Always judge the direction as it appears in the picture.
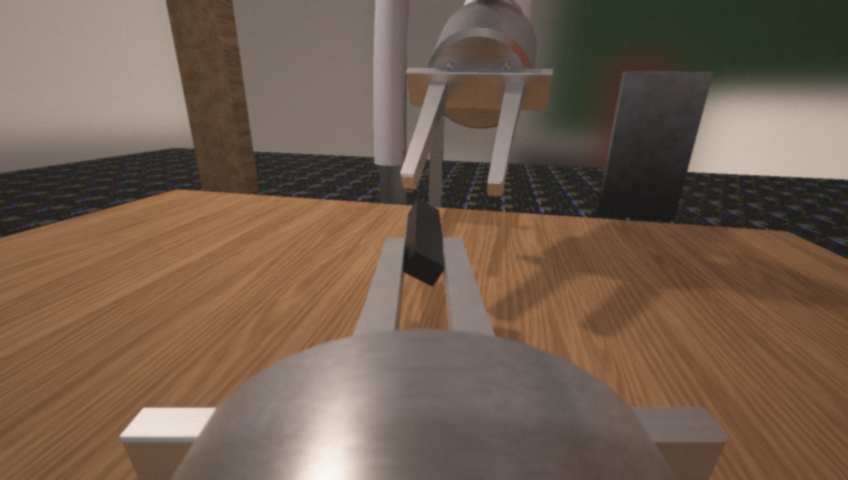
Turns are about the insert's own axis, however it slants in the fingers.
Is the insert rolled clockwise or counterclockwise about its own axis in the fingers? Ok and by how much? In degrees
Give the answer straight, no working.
Clockwise, 29.7°
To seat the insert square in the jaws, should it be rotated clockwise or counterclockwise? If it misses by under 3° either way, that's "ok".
Counterclockwise
